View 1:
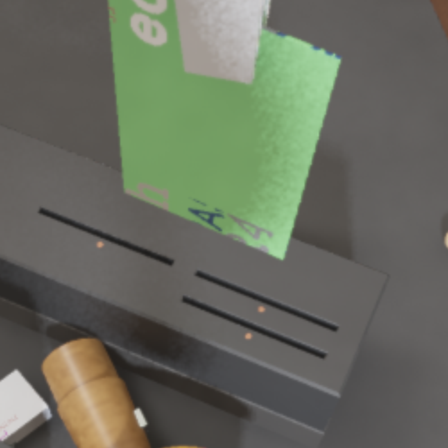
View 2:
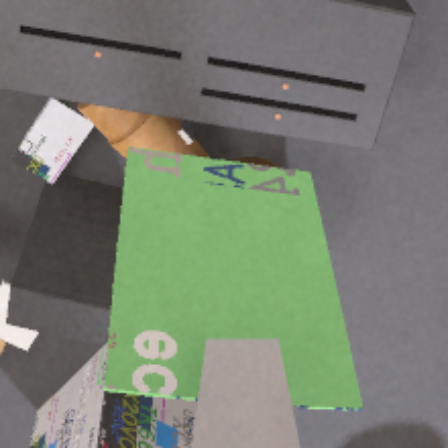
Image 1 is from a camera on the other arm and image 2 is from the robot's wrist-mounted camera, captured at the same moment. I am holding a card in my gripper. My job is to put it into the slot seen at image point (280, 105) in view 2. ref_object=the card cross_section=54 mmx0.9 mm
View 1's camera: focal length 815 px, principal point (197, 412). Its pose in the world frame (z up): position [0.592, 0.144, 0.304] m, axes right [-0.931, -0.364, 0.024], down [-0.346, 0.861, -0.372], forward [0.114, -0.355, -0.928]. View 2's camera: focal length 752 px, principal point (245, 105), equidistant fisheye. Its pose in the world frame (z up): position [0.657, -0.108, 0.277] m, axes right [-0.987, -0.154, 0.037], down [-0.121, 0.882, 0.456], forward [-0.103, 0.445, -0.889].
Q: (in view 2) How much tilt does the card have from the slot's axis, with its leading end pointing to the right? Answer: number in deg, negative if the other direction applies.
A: -1
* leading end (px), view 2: (220, 160)
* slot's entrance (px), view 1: (253, 326)
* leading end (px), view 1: (203, 224)
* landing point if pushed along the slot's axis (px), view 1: (199, 299)

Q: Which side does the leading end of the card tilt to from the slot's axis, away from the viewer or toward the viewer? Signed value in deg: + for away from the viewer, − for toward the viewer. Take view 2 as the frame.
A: -4
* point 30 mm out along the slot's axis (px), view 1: (261, 283)

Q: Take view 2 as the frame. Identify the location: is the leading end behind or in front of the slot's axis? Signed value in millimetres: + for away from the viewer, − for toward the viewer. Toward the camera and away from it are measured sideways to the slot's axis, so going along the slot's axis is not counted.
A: -8.0

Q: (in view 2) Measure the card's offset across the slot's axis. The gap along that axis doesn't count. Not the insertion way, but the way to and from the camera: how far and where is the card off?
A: 8.0 mm too close to the camera
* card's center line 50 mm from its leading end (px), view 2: (228, 281)

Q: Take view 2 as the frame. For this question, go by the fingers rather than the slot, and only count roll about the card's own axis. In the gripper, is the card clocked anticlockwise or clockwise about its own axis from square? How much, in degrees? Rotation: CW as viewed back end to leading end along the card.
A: clockwise, 11°
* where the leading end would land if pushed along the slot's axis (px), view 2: (219, 90)
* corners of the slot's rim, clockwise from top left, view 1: (184, 294), (327, 352), (324, 358), (181, 300)

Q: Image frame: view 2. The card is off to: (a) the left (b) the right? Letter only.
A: a

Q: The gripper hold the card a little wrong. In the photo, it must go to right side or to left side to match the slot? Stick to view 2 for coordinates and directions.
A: Right side

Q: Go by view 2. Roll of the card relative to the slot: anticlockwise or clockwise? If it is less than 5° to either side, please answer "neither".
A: neither
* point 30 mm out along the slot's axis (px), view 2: (287, 148)
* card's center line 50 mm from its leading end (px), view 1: (212, 121)
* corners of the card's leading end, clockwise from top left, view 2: (133, 146), (305, 171), (305, 173), (132, 149)
